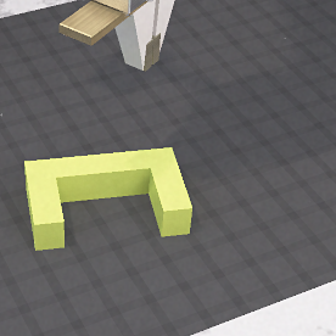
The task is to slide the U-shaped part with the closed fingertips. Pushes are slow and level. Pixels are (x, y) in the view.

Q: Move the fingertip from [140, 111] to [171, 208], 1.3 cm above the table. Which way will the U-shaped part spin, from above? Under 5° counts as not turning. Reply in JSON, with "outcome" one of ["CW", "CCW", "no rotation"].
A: {"outcome": "CW"}
